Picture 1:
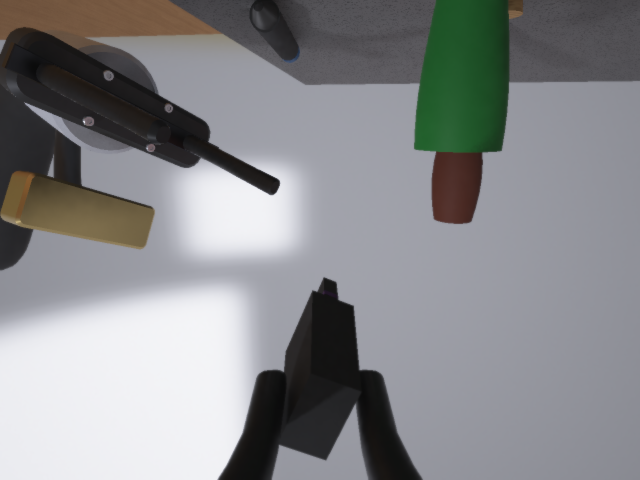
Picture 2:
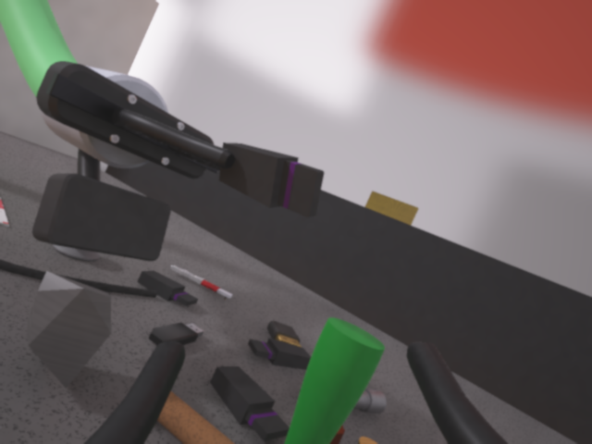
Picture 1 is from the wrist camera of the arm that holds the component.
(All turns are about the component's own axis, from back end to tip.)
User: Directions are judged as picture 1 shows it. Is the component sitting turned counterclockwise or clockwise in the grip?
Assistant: clockwise

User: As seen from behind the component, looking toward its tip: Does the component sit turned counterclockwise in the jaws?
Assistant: no

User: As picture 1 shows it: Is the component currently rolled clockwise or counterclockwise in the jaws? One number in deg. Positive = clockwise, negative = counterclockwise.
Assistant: 22
